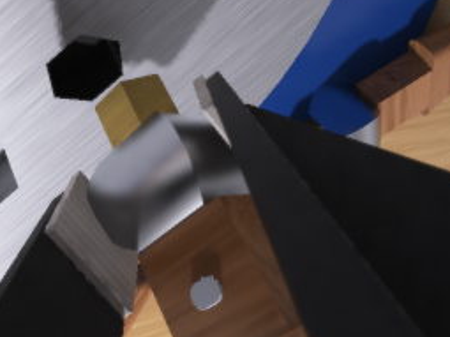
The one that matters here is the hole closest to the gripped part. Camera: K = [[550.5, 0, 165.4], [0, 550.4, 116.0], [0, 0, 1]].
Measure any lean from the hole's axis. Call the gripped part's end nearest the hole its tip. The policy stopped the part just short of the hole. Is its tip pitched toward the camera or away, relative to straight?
Its tip is pitched toward the camera.

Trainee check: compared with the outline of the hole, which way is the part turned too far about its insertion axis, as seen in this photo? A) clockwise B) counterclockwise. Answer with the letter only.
B

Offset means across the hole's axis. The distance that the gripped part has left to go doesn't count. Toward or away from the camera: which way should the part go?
Toward the camera

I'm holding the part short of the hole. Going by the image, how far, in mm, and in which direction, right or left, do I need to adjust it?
4.9 mm, left

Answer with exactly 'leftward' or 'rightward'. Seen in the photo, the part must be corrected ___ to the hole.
leftward

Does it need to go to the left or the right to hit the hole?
left
